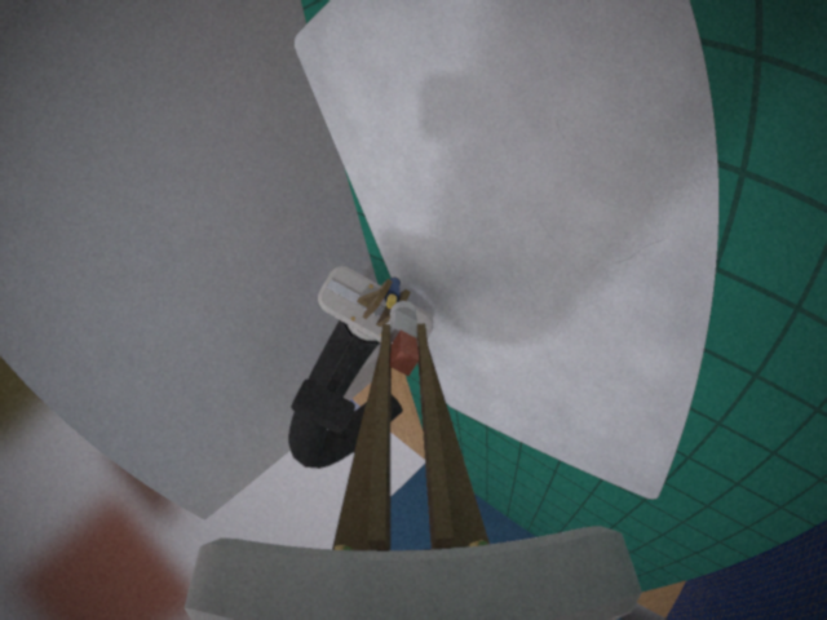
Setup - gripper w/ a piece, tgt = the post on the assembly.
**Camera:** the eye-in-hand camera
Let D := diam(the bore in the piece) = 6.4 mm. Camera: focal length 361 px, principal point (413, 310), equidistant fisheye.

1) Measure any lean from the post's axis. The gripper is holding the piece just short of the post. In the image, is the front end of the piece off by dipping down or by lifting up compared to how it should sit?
up
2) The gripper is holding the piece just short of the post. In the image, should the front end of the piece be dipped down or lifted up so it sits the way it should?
down
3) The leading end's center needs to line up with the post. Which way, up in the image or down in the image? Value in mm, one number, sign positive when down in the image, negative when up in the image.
-5
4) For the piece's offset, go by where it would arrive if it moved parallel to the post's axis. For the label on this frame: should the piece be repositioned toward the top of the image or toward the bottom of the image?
Top
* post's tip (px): (391, 304)
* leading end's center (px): (403, 313)
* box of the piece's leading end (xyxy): [390, 301, 416, 325]
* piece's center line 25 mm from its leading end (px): (403, 325)
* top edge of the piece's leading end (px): (403, 301)
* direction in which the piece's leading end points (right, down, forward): [-0.03, -0.26, 0.96]
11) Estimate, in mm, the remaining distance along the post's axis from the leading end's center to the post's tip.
Can't tell exactly from nearly end-on: roughly 0 to 10 mm. A look from the side would help.
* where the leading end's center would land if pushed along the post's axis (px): (403, 312)
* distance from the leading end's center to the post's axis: 9 mm
